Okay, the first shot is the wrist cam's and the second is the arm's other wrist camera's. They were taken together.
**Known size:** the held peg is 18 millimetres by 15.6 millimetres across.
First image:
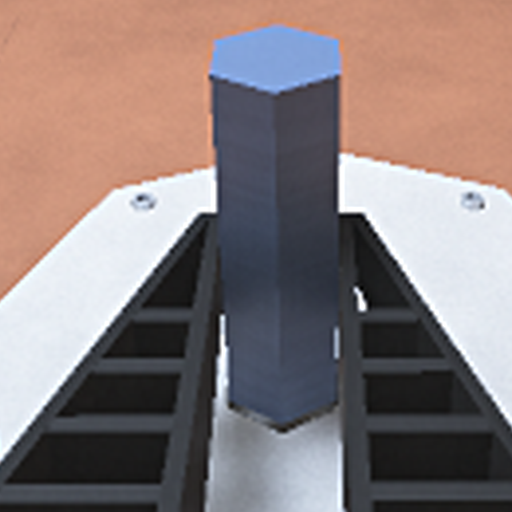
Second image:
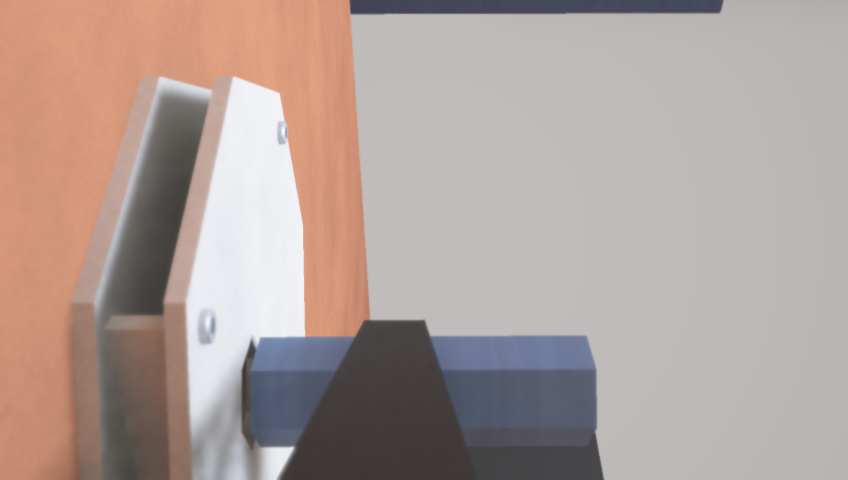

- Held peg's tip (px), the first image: [283, 376]
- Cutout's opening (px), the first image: [284, 382]
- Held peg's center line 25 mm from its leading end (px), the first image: [280, 242]
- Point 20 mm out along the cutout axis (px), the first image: [281, 277]
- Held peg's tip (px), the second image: [260, 392]
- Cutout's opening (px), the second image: [252, 392]
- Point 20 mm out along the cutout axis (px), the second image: [374, 391]
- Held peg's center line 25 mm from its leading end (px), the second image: [412, 391]
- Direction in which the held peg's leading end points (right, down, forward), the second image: [-1.00, 0.00, 0.00]
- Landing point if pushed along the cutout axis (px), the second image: [252, 392]
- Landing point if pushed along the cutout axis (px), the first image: [283, 382]
